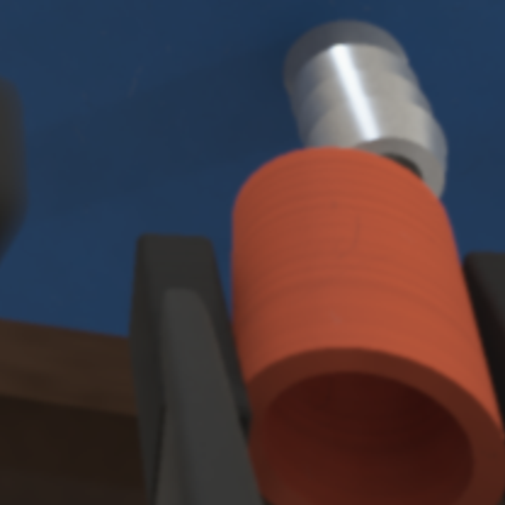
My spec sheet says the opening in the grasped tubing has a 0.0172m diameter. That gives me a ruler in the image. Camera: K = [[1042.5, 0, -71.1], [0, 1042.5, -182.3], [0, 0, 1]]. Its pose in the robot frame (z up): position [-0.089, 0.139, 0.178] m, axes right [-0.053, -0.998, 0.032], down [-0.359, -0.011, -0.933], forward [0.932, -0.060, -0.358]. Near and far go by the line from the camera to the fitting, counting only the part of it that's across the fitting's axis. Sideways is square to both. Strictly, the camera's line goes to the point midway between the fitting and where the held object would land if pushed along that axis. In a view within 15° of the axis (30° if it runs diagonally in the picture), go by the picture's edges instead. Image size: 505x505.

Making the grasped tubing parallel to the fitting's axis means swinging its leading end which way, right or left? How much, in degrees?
left, 6.5°
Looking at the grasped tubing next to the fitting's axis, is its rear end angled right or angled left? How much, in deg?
left, 6.5°
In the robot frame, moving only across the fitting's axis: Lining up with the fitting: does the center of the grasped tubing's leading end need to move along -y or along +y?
-y
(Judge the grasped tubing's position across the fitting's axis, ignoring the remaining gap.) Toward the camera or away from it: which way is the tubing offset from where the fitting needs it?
Toward
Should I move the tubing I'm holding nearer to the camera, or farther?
I should move it farther.
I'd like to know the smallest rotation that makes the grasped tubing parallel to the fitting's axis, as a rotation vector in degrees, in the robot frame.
[0, 0, 7]
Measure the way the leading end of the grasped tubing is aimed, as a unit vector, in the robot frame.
[0.95, -0.32, 0.00]
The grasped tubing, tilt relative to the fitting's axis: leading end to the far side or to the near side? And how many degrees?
far side, 3.2°
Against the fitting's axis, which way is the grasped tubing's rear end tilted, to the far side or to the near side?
near side
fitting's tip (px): (386, 181)
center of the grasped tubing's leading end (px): (338, 231)
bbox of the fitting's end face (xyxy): [329, 137, 443, 224]
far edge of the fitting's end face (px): (400, 223)
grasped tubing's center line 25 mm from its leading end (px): (361, 426)
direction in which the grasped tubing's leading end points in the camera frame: [0.27, -0.33, 0.90]
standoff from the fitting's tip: 12.9 mm
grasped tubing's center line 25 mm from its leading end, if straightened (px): (398, 434)
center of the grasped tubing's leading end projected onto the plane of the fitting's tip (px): (316, 155)
